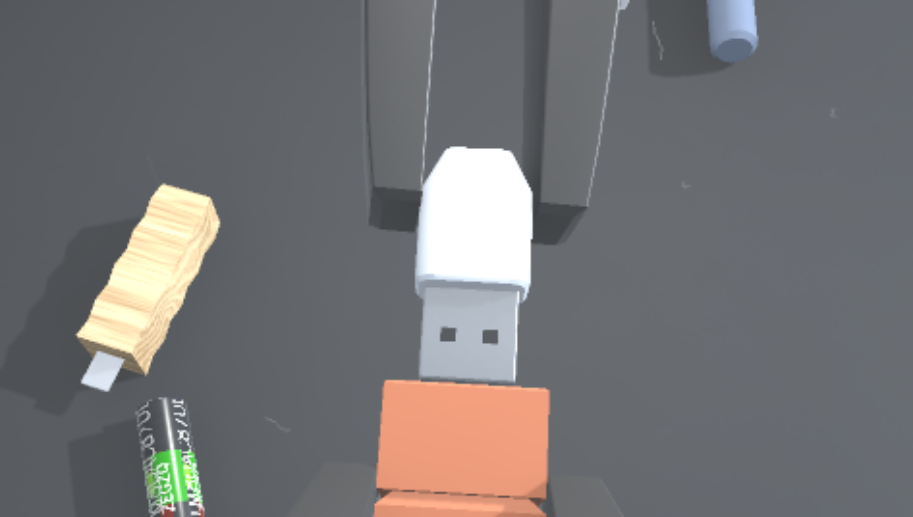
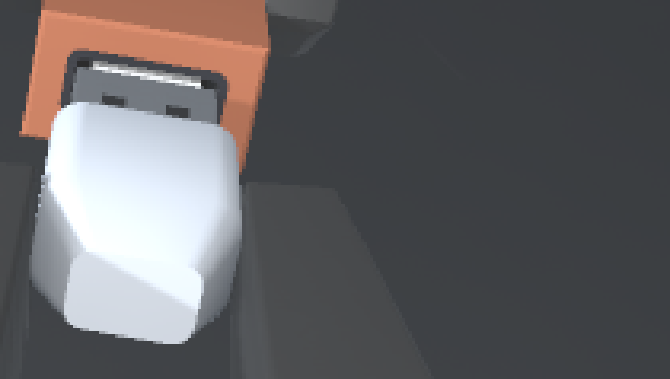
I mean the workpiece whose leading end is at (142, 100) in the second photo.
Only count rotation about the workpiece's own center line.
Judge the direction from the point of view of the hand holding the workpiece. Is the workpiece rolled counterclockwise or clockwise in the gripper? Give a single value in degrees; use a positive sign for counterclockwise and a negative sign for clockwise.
-6

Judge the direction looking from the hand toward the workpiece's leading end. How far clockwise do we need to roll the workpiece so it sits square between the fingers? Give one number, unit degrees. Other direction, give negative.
-6

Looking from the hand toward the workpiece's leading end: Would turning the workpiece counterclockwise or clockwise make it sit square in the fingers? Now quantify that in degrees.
Counterclockwise, 6°
